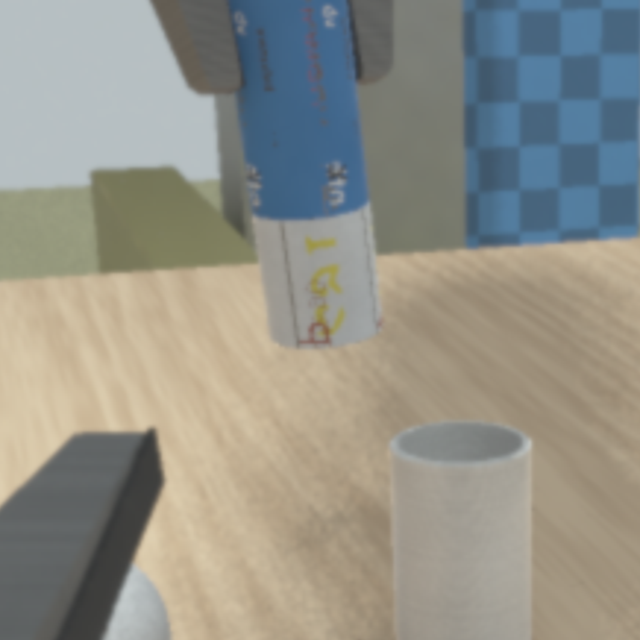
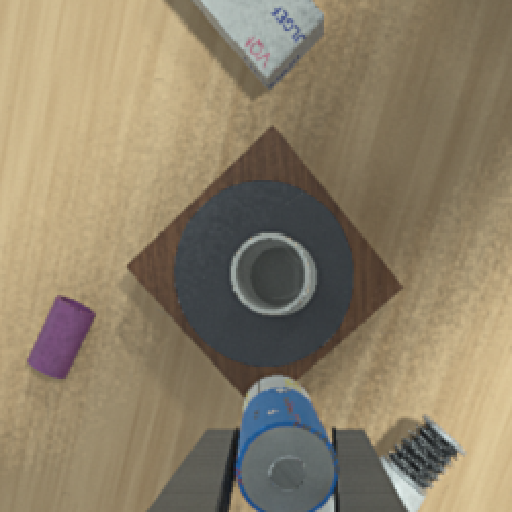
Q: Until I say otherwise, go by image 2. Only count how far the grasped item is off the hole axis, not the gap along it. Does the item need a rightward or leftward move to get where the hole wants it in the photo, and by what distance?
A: Leftward, 2.2 mm
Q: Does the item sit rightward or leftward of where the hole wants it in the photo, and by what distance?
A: Rightward, 2.2 mm
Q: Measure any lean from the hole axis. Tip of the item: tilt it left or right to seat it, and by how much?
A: Right by 5°
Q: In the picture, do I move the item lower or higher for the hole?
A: Move it higher in the picture.
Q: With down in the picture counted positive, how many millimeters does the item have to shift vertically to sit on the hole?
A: -40.0 mm
